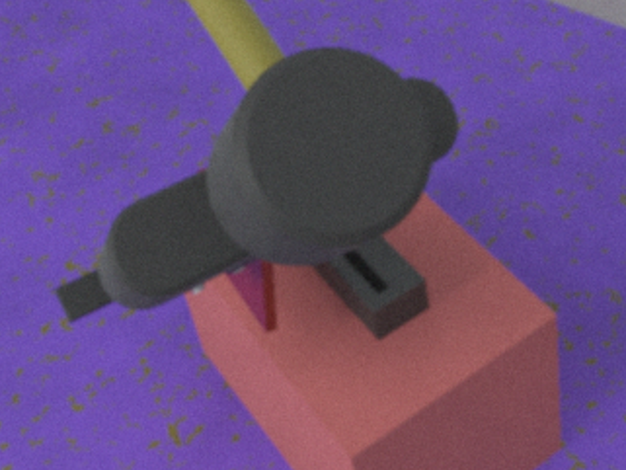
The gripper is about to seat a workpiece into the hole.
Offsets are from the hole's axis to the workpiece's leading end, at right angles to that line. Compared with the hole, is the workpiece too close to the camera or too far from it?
Too close

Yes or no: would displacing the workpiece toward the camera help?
No

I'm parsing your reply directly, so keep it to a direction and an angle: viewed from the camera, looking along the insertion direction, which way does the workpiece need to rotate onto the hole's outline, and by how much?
counterclockwise 4°

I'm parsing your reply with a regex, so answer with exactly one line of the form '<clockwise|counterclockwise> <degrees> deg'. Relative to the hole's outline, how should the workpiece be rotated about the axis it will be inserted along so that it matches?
counterclockwise 4 deg

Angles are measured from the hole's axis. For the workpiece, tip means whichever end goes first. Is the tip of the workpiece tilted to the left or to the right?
The tip is tilted to the left.

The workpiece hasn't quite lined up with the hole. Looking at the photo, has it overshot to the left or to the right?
It has overshot to the left.

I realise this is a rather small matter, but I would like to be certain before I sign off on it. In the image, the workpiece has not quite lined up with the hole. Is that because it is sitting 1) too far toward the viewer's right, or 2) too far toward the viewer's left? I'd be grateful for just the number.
2

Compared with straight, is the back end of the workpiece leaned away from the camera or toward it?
Away from the camera
